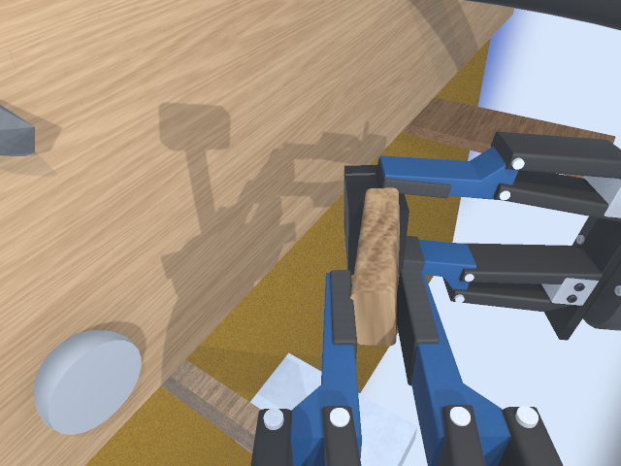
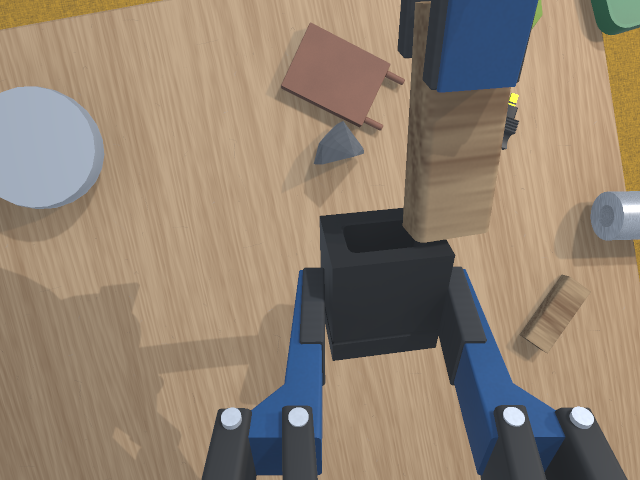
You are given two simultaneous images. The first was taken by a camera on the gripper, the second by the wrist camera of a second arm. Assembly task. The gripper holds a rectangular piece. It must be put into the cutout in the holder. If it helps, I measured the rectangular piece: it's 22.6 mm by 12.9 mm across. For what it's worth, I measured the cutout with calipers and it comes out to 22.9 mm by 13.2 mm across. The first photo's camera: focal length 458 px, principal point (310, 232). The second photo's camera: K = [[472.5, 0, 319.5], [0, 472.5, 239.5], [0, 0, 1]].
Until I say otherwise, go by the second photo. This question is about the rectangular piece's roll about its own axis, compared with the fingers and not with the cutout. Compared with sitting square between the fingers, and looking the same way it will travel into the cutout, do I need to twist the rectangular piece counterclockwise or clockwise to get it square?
clockwise
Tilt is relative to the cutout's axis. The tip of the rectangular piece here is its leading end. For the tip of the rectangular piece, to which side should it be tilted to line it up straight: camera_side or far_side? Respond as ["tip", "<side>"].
["tip", "far_side"]
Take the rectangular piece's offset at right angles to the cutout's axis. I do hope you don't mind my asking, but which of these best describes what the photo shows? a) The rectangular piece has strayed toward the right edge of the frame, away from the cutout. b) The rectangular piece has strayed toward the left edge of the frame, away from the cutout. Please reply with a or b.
a
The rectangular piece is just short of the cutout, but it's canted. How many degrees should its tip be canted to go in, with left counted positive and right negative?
+3°
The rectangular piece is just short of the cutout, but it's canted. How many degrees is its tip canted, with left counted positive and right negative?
-3°
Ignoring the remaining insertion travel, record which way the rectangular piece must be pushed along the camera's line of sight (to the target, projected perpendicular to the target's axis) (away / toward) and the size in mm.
Toward, 5.3 mm
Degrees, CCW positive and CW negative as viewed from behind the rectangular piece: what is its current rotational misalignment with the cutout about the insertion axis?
6°
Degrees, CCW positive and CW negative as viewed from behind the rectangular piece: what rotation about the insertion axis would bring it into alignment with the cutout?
-6°
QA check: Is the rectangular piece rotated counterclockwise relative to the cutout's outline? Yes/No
Yes
